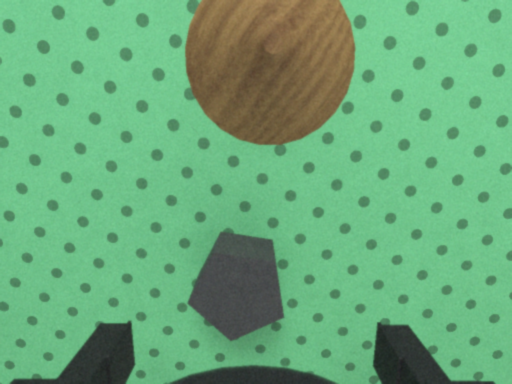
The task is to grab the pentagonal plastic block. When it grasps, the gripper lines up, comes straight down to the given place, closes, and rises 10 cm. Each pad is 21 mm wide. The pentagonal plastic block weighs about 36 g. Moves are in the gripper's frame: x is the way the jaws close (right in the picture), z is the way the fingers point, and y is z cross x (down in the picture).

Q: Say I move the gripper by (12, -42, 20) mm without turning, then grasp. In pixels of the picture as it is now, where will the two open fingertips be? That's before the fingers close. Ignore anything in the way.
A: (171, 227) and (393, 229)

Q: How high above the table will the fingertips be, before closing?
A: 28 mm

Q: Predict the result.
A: The fingers miss it, and close on air.
